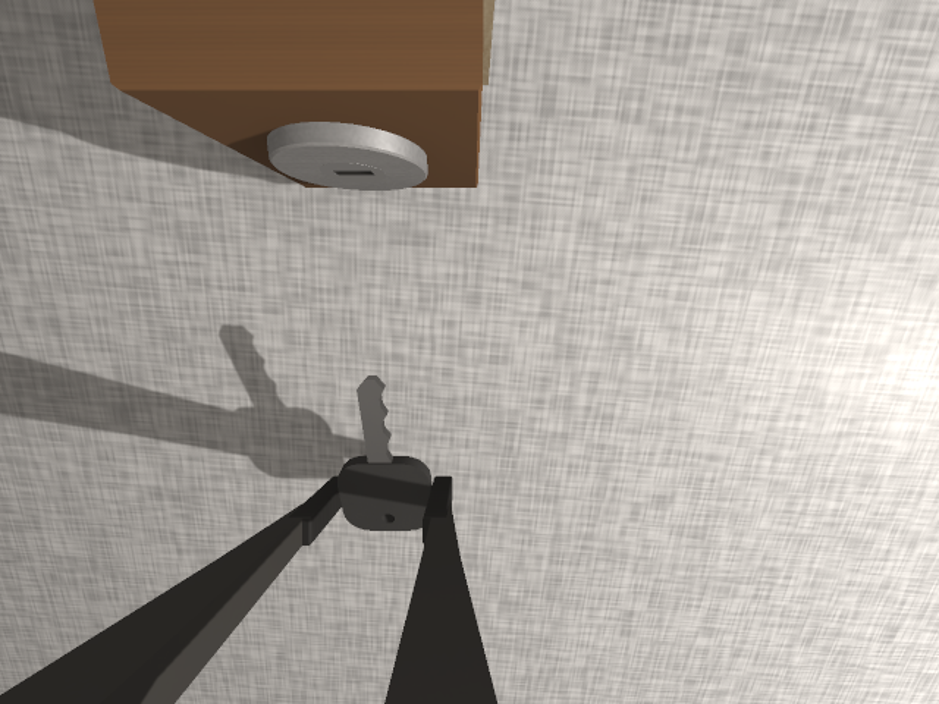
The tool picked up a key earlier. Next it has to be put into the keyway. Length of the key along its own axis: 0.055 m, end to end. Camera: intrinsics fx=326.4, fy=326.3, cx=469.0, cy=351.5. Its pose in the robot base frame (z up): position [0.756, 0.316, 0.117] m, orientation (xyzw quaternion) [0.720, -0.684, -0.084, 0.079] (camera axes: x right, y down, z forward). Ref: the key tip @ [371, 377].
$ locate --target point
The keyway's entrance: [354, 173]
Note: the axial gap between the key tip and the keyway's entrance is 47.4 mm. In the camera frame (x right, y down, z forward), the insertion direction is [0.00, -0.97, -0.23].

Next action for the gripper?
Swing the key's tail end 3 degrees left and 10 degrees toward the camera, pivoting on its tip. Shift the key 1 mm left and 2 mm toward the camera. Then push it straight in.
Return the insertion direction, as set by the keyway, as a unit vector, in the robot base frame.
[1.00, 0.05, 0.00]
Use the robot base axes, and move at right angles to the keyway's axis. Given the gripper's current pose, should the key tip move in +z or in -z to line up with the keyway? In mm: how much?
2 mm +z
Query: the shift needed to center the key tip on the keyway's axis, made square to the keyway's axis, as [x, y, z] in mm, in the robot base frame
[0.0, 0.0, 2.0]
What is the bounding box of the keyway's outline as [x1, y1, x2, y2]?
[332, 170, 375, 175]
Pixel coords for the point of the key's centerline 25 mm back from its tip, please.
[381, 454]
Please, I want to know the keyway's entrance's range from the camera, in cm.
8.5 cm
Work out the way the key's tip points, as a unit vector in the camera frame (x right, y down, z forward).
[0.00, -0.92, -0.40]
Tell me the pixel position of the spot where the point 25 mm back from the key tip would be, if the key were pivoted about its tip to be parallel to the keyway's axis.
[377, 464]
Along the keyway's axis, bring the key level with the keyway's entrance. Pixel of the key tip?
[357, 175]
